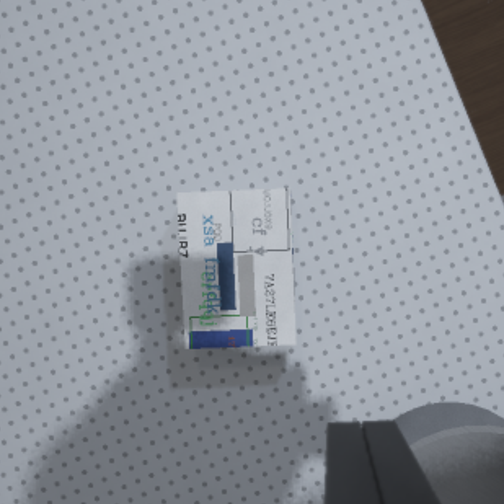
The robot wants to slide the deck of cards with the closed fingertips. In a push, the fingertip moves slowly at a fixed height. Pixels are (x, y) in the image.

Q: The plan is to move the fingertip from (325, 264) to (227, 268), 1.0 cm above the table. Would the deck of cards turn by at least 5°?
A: No
